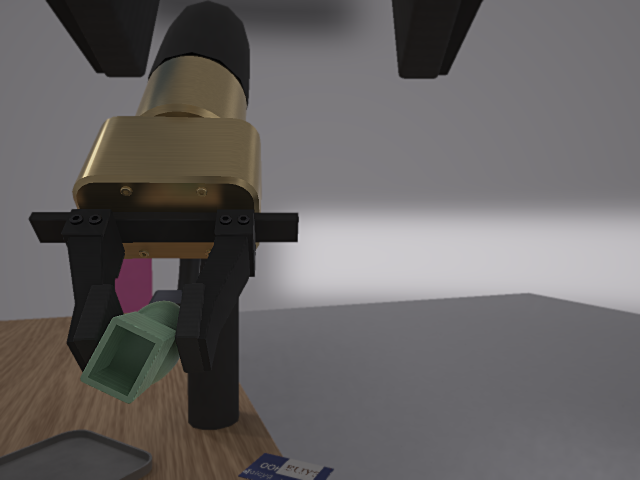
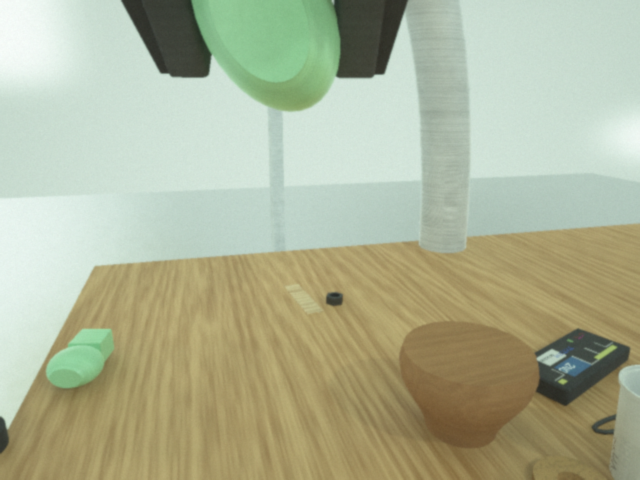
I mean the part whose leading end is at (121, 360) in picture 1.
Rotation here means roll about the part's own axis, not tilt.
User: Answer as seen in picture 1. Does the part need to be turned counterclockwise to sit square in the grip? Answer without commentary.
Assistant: yes
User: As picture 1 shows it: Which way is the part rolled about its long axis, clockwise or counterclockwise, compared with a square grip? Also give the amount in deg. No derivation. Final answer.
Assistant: clockwise, 27 degrees
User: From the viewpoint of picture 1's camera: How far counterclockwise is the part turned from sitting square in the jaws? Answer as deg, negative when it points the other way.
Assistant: -27
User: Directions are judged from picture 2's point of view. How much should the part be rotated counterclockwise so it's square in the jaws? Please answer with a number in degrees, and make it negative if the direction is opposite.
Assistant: -27
